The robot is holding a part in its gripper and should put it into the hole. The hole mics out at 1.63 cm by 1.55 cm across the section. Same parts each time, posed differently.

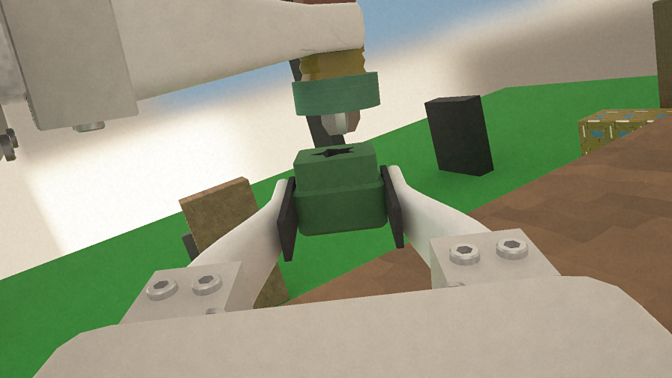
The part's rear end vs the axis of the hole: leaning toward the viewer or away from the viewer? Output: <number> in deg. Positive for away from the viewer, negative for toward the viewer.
0

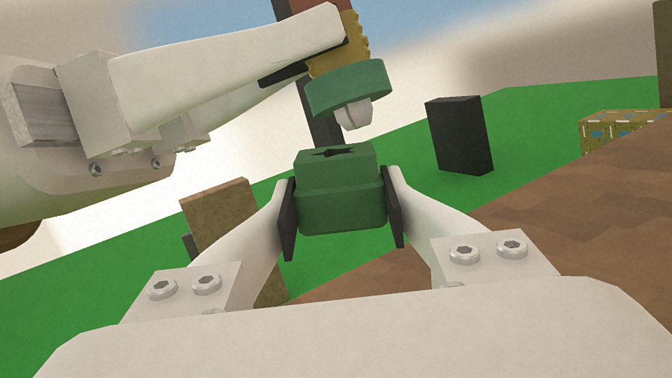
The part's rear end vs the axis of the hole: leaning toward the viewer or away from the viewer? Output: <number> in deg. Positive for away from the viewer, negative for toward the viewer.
12
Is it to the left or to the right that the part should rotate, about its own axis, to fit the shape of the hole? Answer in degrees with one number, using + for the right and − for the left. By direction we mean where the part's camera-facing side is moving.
-2
